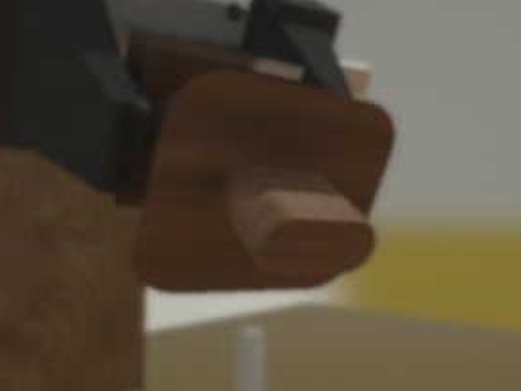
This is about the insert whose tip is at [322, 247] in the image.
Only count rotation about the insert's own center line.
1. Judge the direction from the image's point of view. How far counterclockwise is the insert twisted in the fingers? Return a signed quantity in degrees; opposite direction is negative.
-4
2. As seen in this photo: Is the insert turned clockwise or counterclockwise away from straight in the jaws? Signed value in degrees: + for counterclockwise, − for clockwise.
-4
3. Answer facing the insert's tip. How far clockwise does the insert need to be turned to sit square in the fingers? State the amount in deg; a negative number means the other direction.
-4
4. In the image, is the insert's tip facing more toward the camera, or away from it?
Toward
